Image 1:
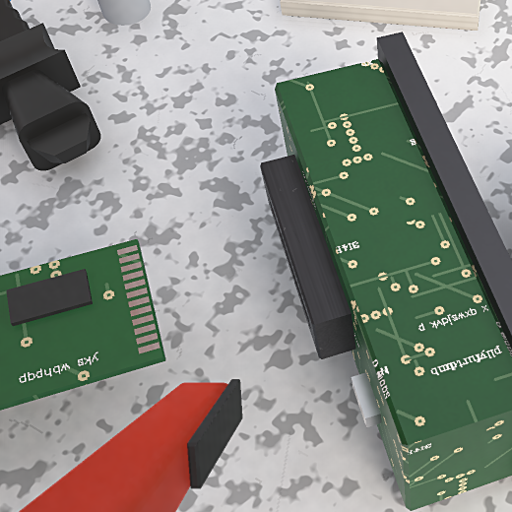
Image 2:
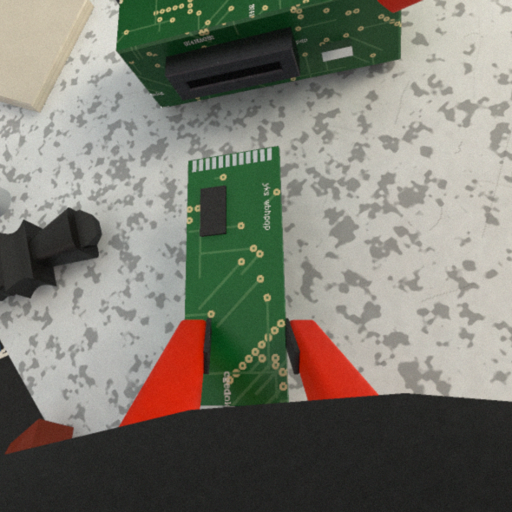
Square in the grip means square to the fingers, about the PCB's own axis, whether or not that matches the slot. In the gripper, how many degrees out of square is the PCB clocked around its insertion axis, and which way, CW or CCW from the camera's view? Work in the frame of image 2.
18.6° CCW
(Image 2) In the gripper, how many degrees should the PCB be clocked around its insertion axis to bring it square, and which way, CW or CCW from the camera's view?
18.6° CW
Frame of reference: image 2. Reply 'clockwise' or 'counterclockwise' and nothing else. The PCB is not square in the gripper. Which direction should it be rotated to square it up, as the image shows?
clockwise
